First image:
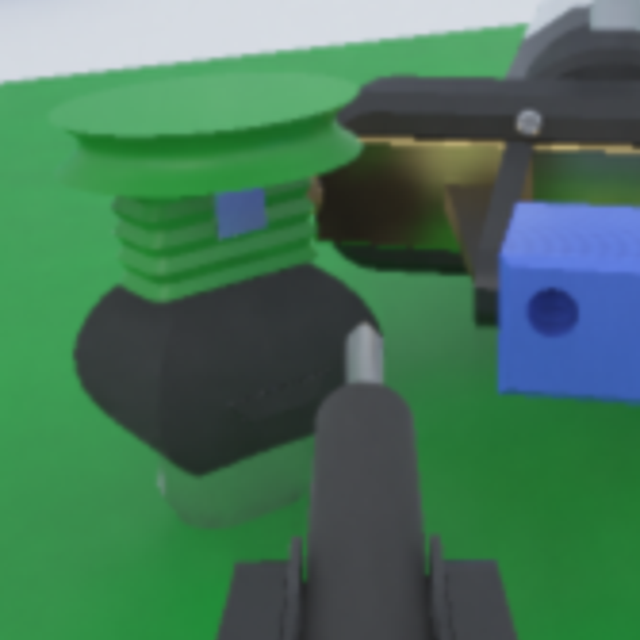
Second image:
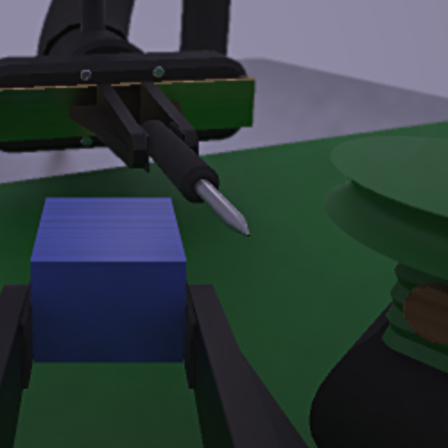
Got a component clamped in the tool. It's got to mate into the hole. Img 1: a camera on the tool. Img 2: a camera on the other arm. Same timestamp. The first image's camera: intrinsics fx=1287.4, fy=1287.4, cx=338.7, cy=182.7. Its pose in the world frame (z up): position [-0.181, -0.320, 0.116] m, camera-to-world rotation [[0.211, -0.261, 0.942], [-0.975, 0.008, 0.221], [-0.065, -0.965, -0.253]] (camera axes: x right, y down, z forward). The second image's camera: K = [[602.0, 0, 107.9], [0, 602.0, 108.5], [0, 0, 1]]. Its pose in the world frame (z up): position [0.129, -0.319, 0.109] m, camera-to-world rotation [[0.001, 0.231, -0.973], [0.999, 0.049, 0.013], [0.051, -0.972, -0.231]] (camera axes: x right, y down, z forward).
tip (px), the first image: (364, 325)
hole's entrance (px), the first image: (552, 312)
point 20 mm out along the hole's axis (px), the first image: (543, 364)
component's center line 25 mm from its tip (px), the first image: (364, 395)
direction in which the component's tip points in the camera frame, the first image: [0.02, -0.25, 0.97]
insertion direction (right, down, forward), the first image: [0.21, -0.24, 0.95]
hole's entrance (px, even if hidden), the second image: (136, 227)
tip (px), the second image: (248, 235)
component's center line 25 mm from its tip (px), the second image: (211, 196)
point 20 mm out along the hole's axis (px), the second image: (133, 194)
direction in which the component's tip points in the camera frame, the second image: [0.20, 0.24, -0.95]
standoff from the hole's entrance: 2 mm
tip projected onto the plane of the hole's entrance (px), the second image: (250, 239)
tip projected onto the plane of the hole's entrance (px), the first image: (367, 320)

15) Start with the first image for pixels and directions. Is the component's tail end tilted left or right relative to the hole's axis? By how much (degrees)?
11.0° right

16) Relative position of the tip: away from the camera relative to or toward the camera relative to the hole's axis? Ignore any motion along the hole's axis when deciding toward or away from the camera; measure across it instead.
away

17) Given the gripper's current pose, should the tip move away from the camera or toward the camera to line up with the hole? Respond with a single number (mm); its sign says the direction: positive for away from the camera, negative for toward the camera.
-12
